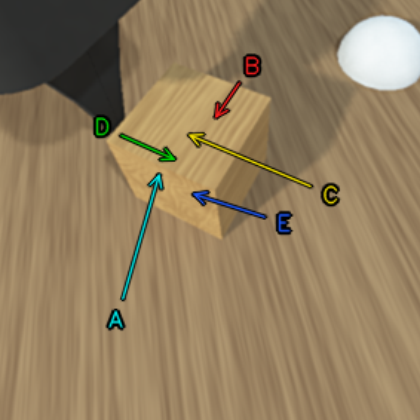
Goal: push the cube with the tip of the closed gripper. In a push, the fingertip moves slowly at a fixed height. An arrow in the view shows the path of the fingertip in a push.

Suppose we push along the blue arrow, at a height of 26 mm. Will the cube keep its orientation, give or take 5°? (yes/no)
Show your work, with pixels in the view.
The push goes from [264, 216] to [194, 194].
In the view, it goes mostly left.
The center of mass is at [197, 151].
The push's line passes below the center of mass.
Pushing left, below the center of mass, turns it clockwise.
Answer: no
